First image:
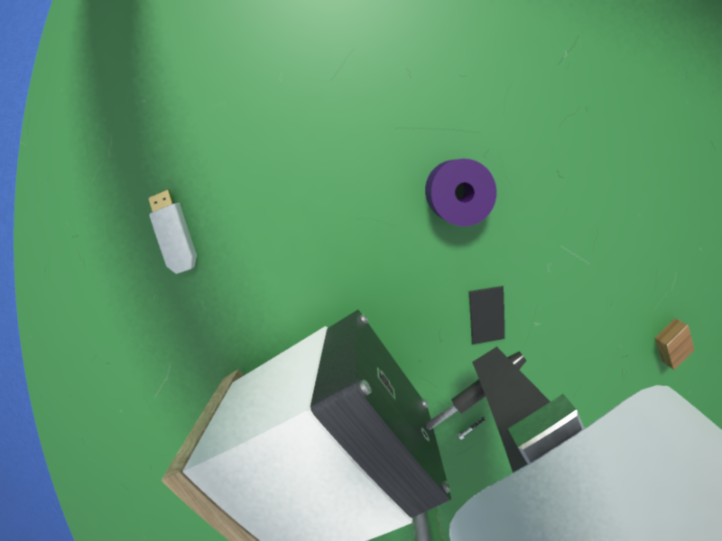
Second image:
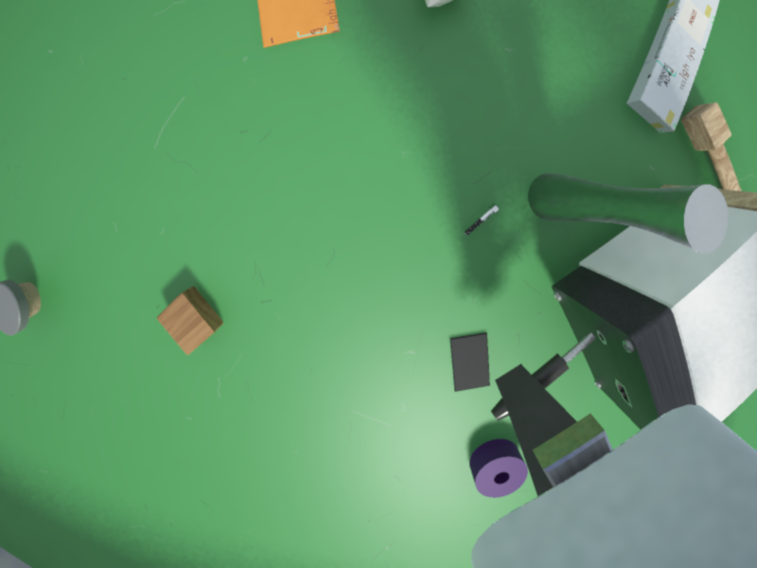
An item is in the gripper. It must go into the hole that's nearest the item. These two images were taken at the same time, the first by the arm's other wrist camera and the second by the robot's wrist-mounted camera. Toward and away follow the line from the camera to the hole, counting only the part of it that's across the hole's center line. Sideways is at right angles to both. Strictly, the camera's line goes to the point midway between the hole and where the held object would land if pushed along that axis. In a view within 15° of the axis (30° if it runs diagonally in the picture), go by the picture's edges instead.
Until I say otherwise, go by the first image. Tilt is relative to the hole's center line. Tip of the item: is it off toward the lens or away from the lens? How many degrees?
Away from the lens, 4.7°

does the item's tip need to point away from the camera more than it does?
no

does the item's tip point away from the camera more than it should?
yes

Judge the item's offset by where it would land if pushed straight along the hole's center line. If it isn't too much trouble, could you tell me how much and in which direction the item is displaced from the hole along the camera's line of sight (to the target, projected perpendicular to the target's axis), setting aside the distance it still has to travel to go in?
4 mm away from the camera

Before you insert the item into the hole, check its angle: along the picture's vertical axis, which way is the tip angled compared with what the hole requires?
Down

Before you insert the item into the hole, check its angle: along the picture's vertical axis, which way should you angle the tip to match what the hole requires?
Up

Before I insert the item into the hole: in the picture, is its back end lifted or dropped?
Lifted

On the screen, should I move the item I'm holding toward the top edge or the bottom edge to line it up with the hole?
bottom

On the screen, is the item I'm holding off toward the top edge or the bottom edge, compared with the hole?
top
